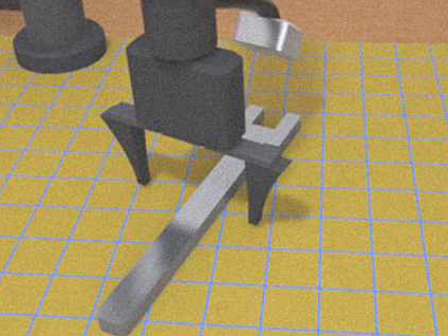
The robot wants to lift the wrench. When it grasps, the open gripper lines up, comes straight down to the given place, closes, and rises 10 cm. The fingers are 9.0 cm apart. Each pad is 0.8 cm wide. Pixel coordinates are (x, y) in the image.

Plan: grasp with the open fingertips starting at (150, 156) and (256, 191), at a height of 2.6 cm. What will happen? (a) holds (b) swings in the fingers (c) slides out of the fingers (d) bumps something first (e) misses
e
